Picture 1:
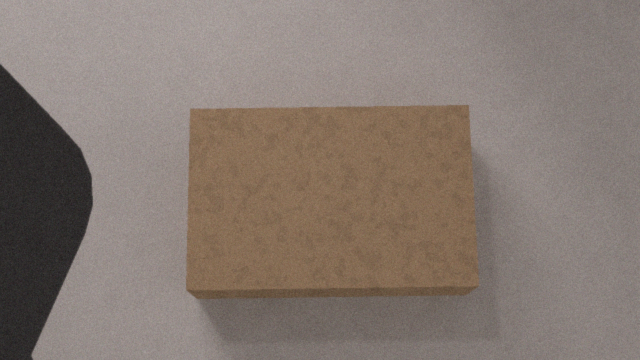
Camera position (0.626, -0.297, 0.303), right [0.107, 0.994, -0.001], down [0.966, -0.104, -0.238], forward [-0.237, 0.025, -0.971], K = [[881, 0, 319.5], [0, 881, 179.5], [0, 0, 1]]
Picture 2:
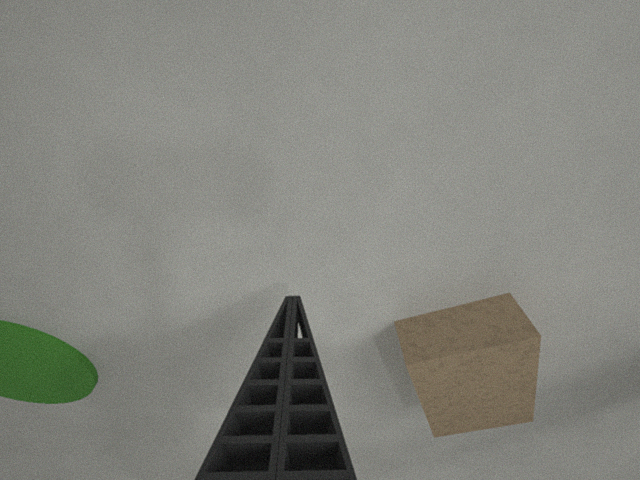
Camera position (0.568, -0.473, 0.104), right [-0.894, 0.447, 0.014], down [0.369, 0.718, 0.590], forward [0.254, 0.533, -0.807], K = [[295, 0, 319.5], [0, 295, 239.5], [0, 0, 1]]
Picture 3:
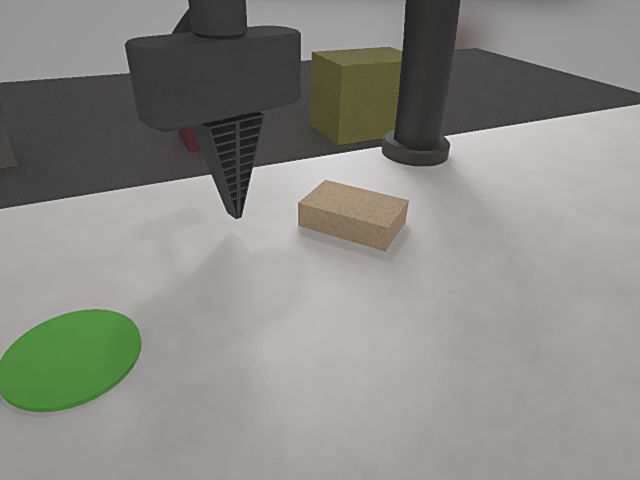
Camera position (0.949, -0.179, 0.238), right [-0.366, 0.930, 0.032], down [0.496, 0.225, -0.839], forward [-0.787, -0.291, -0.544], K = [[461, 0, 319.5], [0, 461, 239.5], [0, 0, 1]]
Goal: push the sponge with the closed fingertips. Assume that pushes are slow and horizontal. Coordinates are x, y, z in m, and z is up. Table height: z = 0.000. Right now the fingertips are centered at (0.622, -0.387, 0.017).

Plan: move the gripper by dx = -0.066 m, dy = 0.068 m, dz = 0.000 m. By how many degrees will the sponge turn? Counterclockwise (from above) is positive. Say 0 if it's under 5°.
-15

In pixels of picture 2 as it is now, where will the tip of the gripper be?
(474, 347)

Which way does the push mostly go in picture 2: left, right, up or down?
right

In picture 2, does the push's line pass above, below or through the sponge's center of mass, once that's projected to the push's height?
Above it
